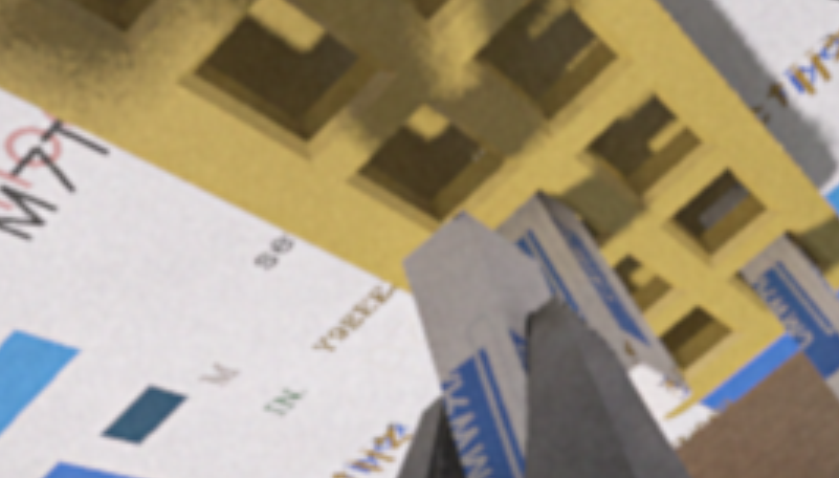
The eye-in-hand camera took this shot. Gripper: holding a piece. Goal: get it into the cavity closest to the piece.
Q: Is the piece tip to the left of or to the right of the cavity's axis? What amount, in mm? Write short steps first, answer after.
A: Tip at [470, 258], cavity at [436, 173]
Gap along the axis ≈ 20.6 mm
Pushed straight in, it lands at [426, 176]
Its miss has a component of 10.2 px to the left
Scale that way ≈ 5.84 px/mm
Offset = 10.2 / 5.84 = 1.7 mm
Final answer: left, 1.7 mm
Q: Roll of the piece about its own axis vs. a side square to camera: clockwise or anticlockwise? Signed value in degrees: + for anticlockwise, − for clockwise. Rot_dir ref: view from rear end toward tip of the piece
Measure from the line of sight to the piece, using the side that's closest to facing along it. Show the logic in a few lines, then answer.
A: Across its tip, its midline runs from [443, 280] to [497, 235]
Square to the camera, that would run from [435, 271] to [505, 245]
So it's rolled about 27° anticlockwise
Final answer: 27
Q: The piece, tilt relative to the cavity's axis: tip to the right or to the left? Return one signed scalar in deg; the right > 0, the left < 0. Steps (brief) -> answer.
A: Tip at [470, 258]
20 mm back along its center line: [505, 354]
If it were straight, that would be at [520, 350]
The difference has a component of 14.1 px to the left
At about 6.89 px/mm, that's 14.1 / 6.89 = 2.0 mm
Its rear end leans asin(2.0 / 20) = 6° that way, so its tip points to the right
Final answer: 6
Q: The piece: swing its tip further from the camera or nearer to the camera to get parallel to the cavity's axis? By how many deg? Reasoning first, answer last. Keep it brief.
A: Tip at [470, 258]
20 mm back along its center line: [505, 354]
If it were straight, that would be at [520, 350]
The difference has a component of 3.0 px nearer to the camera
At about 3.88 px/mm, that's 3.0 / 3.88 = 0.8 mm
Its rear end leans asin(0.8 / 20) = 2° that way, so its tip points further from the camera
Final answer: nearer, 2°
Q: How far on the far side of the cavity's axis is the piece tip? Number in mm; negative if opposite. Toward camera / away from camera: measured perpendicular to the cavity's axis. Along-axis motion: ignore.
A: -0.6
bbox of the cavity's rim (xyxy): [358, 110, 509, 230]
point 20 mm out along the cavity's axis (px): [479, 252]
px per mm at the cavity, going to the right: 5.8
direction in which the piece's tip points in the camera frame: [-0.29, -0.70, 0.65]
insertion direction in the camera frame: [-0.39, -0.68, 0.62]
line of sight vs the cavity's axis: 45°
